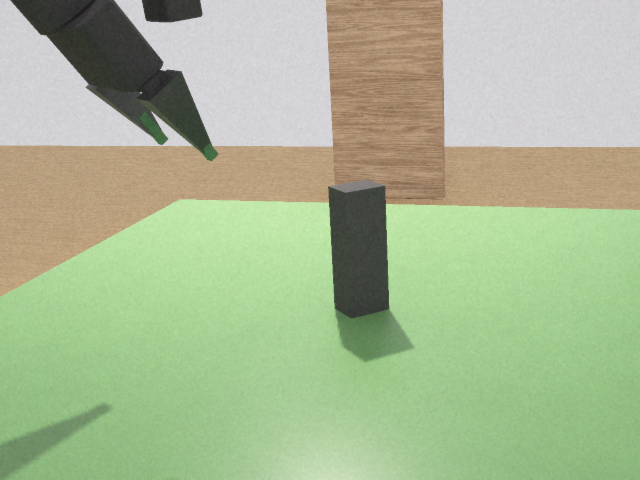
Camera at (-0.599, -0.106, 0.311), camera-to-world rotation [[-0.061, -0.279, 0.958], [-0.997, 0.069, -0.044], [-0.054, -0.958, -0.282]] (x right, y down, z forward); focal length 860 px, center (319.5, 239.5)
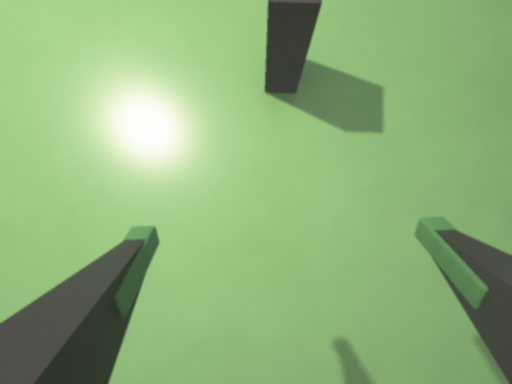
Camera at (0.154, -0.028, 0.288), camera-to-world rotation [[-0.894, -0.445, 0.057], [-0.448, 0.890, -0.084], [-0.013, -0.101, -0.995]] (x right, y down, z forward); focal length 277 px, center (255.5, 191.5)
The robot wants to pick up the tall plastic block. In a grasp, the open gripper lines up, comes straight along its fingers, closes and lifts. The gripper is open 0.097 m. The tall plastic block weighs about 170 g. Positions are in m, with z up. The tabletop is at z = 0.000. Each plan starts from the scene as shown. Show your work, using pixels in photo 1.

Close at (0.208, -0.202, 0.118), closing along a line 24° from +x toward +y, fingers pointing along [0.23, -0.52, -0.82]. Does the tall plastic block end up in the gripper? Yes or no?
Open fingertips: (353, 182) and (405, 200)
Their height above the table: 0.118 m
Way in: clear.
The fingers overlap it by 0.011 m from their tips.
Width at the pads: 0.033 m
Once gripped, the pads press on it head-on.
Weight: about 170 g
Center of mass: (359, 248)
The pads can hold that.
Answer: Yes

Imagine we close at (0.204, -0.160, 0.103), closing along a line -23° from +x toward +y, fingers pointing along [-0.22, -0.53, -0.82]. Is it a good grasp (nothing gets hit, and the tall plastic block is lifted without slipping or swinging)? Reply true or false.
Open fingertips: (319, 224) and (350, 198)
Their height above the table: 0.103 m
Way in: clear.
The fingers overlap it by 0.017 m from their tips.
They meet a corner or a slope.
That's too steep for friction to hold.
Answer: false

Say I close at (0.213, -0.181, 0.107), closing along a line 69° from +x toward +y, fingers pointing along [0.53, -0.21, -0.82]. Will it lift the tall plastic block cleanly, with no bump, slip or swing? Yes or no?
Open fingertips: (309, 201) and (405, 204)
Their height above the table: 0.107 m
Way in: clear.
The fingers overlap it by 0.025 m from their tips.
Width at the pads: 0.054 m
Once gripped, the pads press on it head-on.
Weight: about 170 g
Center of mass: (359, 248)
The pads can hold that.
Answer: Yes

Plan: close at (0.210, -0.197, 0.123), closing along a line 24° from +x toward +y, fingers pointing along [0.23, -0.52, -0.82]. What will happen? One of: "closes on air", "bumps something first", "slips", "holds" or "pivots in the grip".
Open fingertips: (348, 177) and (400, 195)
Their height above the table: 0.123 m
Way in: clear.
The fingers overlap it by 0.005 m from their tips.
Width at the pads: 0.033 m
Once gripped, the pads press on it head-on.
Weight: about 170 g
Center of mass: (359, 248)
The pads can hold that.
Answer: holds
